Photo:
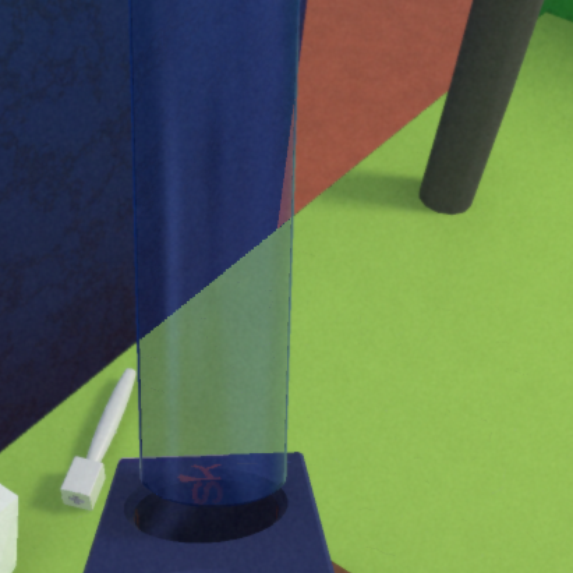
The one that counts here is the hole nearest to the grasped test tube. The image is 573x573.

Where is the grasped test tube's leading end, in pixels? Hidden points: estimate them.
(213, 479)
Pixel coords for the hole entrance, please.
(205, 502)
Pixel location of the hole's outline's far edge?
(205, 472)
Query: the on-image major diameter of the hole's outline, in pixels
146 px
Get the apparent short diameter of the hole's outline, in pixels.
66 px
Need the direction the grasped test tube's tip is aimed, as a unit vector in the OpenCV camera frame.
[0.00, 0.97, 0.26]
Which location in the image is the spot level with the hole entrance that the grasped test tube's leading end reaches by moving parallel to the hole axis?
(214, 506)
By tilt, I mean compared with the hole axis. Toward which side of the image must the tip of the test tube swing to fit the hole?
Right
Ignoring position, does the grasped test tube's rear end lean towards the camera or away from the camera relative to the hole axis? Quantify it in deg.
Away, 2 degrees
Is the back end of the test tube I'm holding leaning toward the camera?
No.
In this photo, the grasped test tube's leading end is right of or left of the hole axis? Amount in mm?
Right, 1.4 mm
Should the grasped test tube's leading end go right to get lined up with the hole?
No
